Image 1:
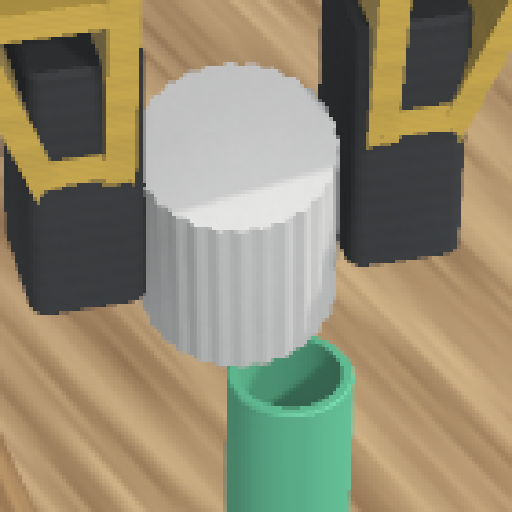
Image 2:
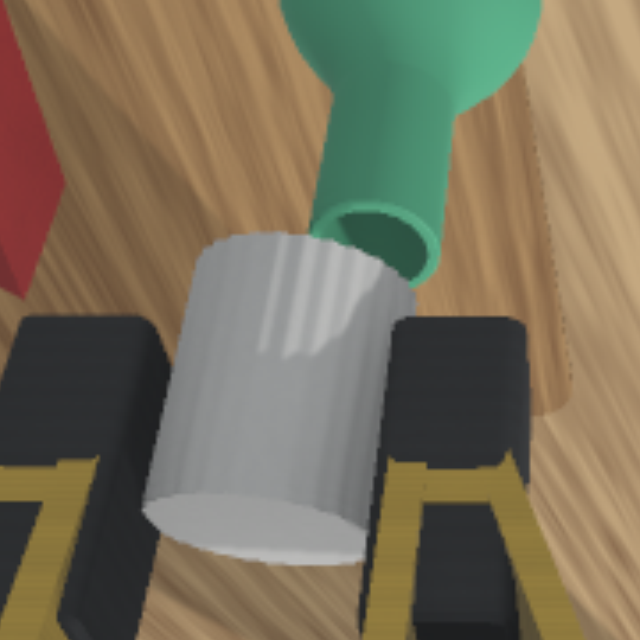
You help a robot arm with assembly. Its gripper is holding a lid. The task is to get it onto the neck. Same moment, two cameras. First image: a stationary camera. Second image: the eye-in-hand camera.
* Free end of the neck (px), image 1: (290, 372)
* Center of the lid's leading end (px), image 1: (237, 284)
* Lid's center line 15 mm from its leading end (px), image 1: (236, 182)
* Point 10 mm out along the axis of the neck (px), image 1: (292, 283)
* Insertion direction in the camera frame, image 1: [-0.02, 0.72, 0.70]
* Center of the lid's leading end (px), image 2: (308, 287)
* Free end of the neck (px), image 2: (373, 250)
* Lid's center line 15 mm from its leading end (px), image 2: (274, 467)
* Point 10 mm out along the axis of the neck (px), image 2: (360, 341)
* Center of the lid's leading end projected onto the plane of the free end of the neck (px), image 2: (320, 218)
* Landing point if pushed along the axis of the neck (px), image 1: (237, 352)
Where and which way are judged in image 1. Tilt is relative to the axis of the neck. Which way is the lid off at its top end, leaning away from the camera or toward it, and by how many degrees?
Toward the camera, 16°
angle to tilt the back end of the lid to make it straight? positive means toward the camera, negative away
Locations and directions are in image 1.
-16°
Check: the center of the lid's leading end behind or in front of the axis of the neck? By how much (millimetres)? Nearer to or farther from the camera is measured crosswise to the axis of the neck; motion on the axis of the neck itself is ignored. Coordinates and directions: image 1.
Behind, 3 mm
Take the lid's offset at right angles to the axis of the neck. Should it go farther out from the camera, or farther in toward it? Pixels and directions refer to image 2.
Farther out from the camera, 3 mm.
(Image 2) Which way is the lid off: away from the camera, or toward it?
toward
